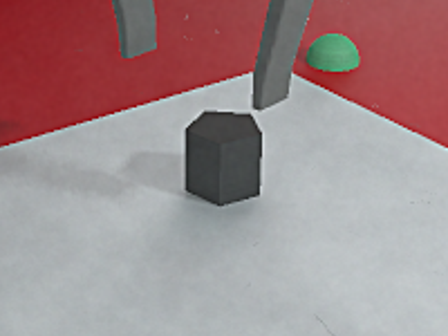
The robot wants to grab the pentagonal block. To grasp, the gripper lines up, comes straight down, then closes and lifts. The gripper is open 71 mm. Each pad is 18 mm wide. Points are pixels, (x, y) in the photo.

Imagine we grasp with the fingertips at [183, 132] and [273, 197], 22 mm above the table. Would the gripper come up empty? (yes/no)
no
